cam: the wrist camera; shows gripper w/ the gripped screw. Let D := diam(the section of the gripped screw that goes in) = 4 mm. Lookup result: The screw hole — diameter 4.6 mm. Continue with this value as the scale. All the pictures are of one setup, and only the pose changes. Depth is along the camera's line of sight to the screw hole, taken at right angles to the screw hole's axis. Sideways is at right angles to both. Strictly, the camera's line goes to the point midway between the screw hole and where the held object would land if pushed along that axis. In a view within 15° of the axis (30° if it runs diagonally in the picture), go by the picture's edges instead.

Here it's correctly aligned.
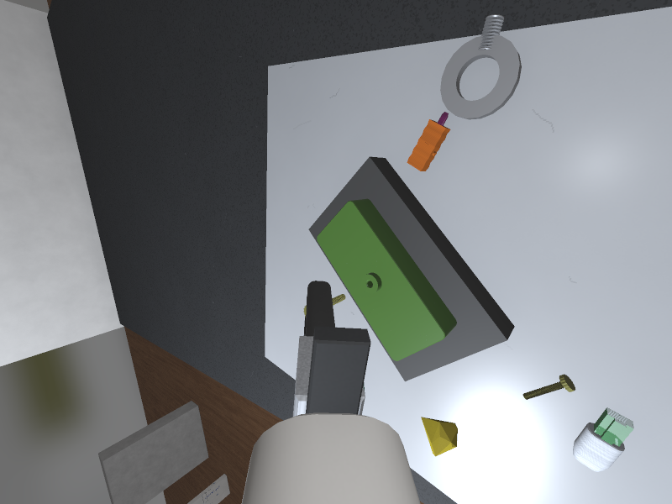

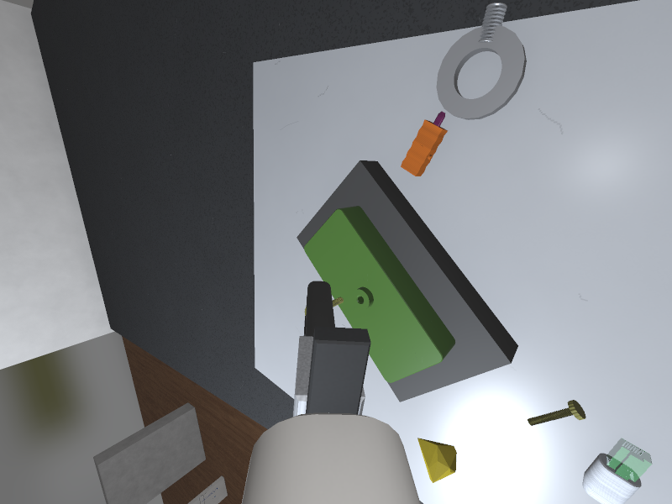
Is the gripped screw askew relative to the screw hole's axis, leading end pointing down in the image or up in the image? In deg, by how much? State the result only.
Down, 1.8°
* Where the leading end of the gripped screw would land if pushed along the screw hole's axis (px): (349, 295)
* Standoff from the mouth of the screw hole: 9.2 mm

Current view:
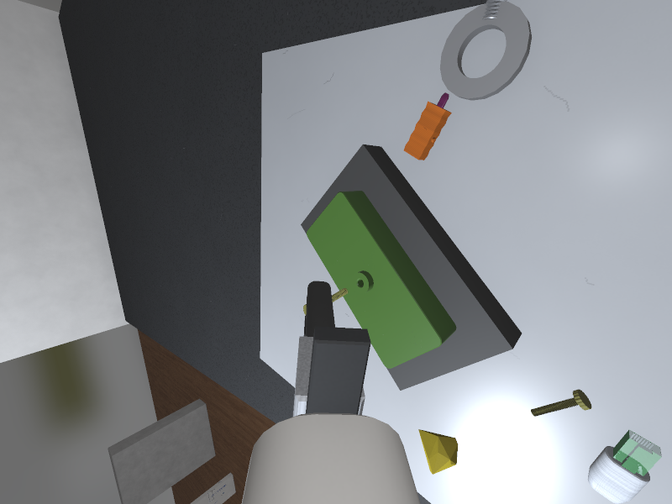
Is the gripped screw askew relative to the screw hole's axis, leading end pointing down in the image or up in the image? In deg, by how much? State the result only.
Up, 6.1°
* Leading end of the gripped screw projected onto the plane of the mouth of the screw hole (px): (357, 285)
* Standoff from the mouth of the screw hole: 11.1 mm

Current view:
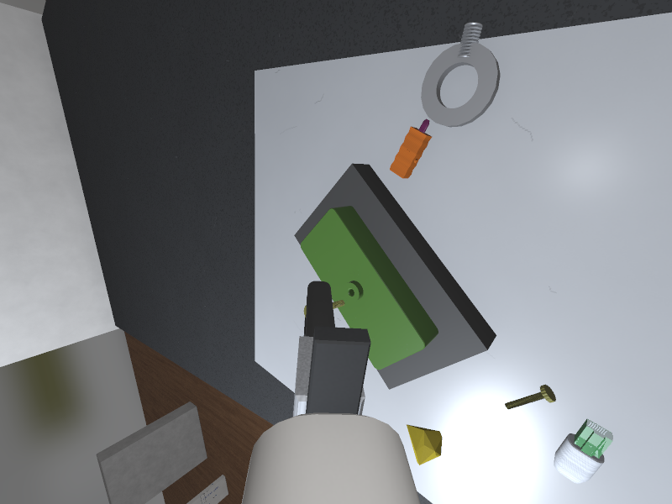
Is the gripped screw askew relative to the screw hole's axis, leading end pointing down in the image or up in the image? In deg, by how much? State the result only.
Down, 6.5°
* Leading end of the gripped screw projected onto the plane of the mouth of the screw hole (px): (359, 294)
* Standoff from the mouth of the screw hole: 18.4 mm

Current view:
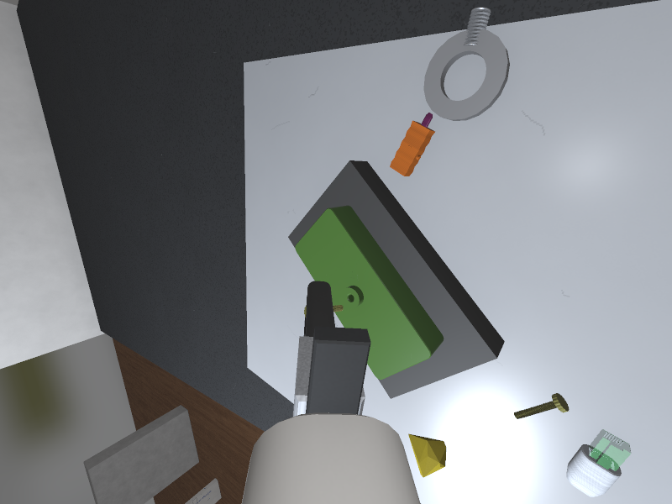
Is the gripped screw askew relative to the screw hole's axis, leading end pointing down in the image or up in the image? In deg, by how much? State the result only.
Down, 12.2°
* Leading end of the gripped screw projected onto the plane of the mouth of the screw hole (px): (348, 303)
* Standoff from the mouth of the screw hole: 8.4 mm

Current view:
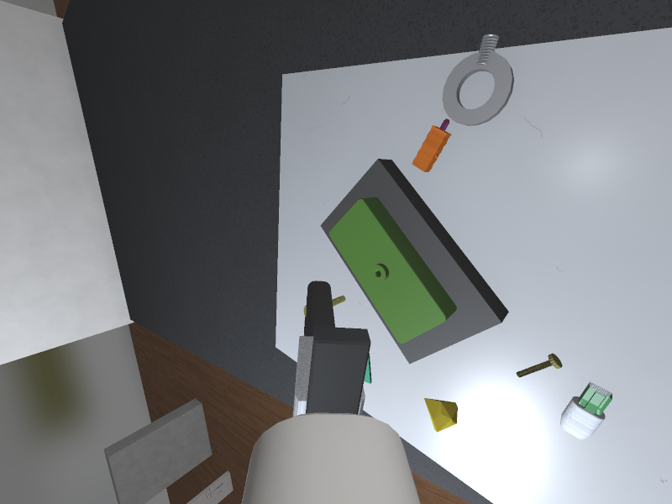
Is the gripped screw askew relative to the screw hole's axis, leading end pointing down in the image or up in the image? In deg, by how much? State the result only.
Down, 1.7°
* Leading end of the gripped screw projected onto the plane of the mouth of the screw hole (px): (387, 277)
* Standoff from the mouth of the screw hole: 52.1 mm

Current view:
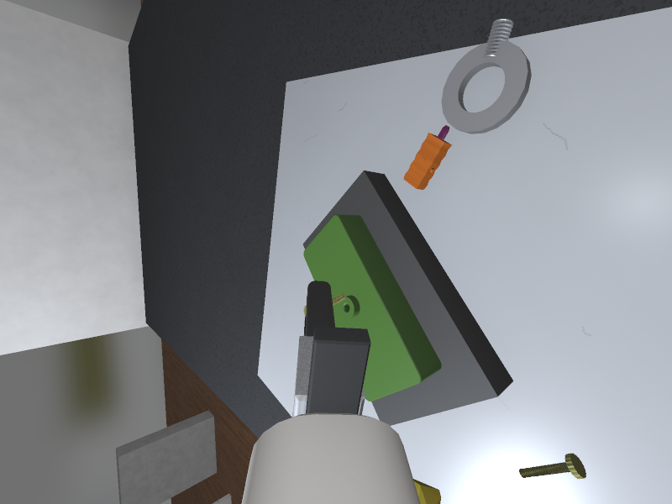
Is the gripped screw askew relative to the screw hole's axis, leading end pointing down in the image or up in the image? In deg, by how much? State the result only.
Up, 9.3°
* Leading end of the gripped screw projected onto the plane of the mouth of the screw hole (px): (344, 296)
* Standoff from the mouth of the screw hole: 0.5 mm

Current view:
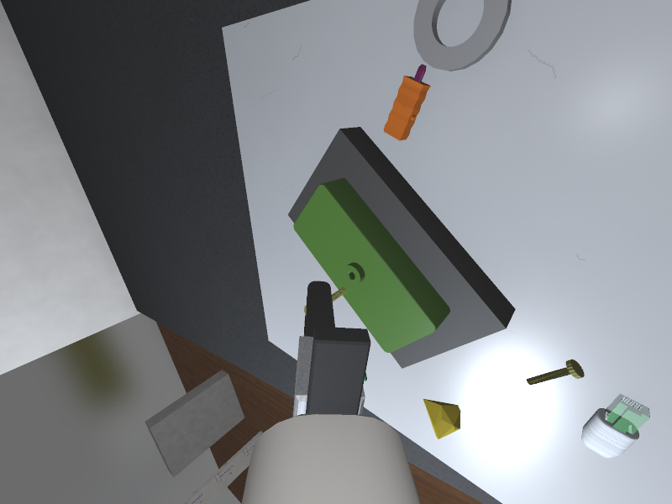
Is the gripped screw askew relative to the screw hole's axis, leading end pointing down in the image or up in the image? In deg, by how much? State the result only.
0.0°
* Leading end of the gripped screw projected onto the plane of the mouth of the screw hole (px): (352, 284)
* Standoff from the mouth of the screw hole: 8.3 mm
